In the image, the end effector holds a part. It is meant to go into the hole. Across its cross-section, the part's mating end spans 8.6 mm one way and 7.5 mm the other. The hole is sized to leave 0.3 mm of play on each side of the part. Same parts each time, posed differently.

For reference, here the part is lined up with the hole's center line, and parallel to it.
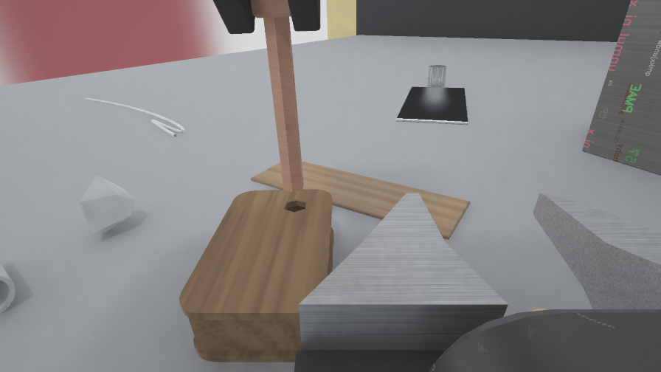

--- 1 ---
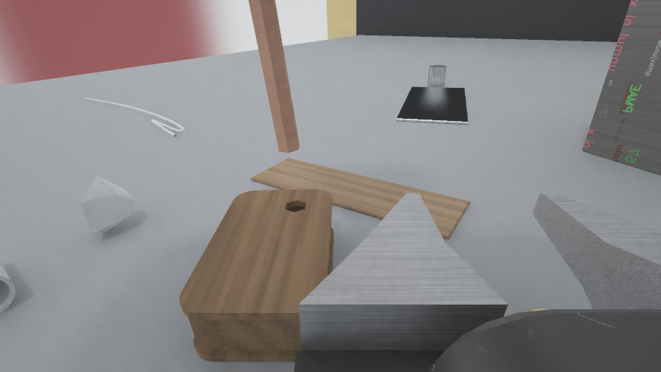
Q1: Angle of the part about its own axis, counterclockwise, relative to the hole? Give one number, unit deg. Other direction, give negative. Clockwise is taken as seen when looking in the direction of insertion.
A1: +3
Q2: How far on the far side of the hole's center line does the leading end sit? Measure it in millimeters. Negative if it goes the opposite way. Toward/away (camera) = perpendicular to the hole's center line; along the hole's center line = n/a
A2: +1.8
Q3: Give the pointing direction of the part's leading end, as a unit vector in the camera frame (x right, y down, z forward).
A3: [0.11, 0.85, 0.51]

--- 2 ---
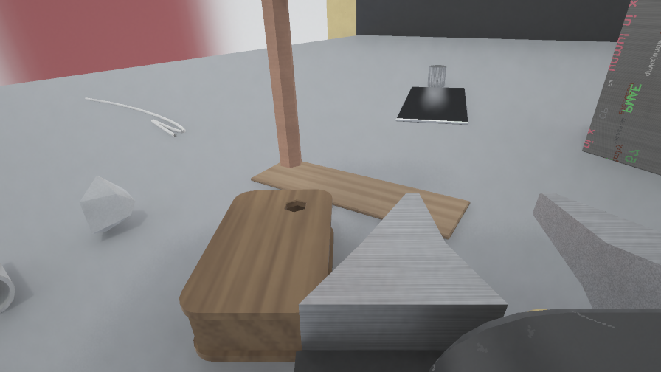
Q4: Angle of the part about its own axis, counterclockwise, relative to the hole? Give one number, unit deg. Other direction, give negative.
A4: 0
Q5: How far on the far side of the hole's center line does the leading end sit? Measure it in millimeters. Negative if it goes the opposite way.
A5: 0.0
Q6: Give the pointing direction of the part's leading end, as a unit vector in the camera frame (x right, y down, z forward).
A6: [0.04, 0.88, 0.48]

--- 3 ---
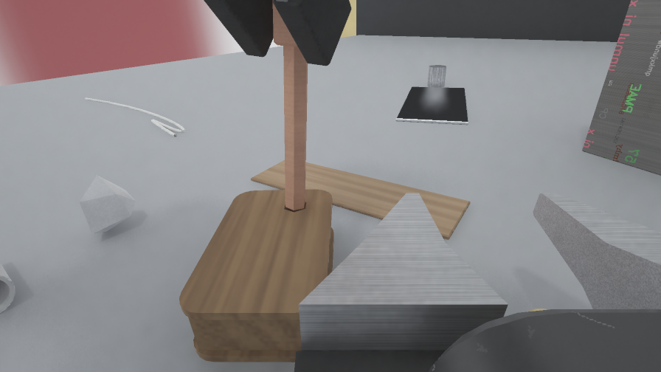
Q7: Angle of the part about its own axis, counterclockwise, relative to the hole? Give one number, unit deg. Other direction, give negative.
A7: -1
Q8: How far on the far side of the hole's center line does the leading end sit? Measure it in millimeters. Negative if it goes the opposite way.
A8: -0.2
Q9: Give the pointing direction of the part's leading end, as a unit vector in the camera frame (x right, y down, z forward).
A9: [-0.05, 0.87, 0.48]

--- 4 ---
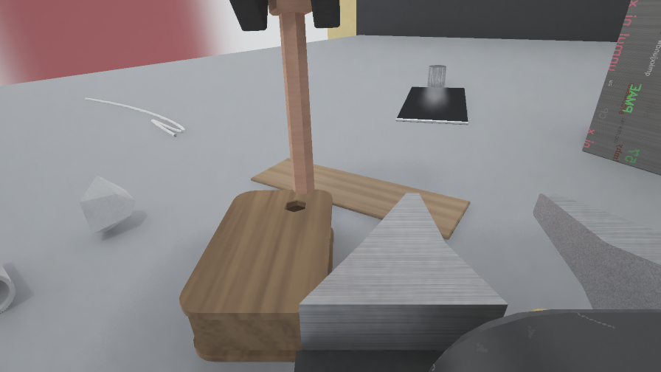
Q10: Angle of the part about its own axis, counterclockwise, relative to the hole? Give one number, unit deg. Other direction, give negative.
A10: +23
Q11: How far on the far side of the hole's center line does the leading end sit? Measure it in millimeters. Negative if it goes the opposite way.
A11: -5.2
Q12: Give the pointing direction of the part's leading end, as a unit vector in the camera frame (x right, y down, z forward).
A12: [0.04, 0.93, 0.36]
